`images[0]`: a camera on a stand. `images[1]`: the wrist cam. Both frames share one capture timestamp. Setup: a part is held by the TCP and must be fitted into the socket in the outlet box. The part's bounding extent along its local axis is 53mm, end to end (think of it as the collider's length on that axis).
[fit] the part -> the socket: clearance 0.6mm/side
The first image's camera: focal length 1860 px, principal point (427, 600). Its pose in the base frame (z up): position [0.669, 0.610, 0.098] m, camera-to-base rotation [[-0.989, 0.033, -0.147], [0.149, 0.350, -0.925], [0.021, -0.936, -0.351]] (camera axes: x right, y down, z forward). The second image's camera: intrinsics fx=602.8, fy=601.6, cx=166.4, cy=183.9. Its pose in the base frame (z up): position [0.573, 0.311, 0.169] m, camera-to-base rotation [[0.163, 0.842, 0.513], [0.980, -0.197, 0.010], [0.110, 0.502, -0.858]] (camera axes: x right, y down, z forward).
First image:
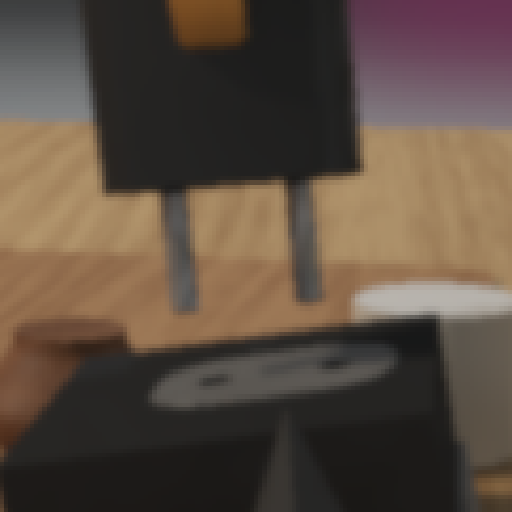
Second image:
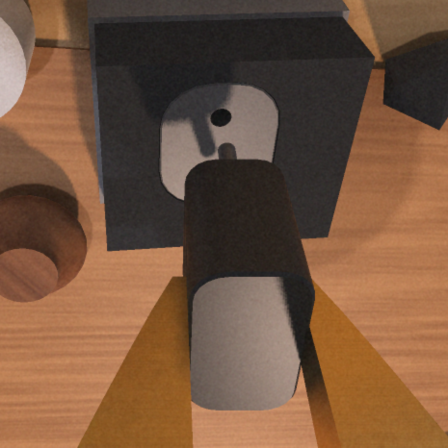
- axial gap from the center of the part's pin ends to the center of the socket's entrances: 10.7 mm
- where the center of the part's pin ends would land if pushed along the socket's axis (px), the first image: (259, 374)
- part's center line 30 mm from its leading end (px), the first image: (227, 107)
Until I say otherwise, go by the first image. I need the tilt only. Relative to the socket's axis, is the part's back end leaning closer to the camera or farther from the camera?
farther
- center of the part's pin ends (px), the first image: (247, 307)
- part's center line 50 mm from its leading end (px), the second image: (244, 337)
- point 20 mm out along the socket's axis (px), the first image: (253, 245)
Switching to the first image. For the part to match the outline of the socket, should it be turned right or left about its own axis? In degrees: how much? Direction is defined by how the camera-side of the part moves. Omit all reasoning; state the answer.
left, 1 degree
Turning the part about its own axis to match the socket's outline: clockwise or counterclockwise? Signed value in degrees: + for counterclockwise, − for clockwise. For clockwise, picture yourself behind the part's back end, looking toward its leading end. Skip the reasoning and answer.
-1
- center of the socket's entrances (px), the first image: (275, 372)
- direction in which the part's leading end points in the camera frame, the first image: [0.08, 0.97, 0.24]
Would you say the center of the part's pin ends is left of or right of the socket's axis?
left
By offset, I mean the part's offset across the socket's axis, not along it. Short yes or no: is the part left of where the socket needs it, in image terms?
Yes
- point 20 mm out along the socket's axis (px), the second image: (232, 197)
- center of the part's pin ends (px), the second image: (224, 180)
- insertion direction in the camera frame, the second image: [-0.11, -0.63, 0.77]
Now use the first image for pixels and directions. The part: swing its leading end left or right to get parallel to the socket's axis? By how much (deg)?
right, 4 degrees
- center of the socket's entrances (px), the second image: (218, 148)
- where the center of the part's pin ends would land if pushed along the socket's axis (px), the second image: (217, 155)
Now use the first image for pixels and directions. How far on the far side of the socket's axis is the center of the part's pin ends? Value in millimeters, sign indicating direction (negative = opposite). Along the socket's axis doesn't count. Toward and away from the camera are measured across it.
0.5
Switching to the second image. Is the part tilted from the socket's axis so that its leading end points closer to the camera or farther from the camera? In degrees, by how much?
farther, 5 degrees
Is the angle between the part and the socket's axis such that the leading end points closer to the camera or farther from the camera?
farther
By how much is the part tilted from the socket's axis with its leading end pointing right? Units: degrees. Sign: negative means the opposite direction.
5
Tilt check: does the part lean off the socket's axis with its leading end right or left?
right
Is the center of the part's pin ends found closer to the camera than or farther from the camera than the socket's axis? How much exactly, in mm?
farther, 2.3 mm
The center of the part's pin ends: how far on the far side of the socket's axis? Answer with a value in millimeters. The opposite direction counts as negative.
2.3
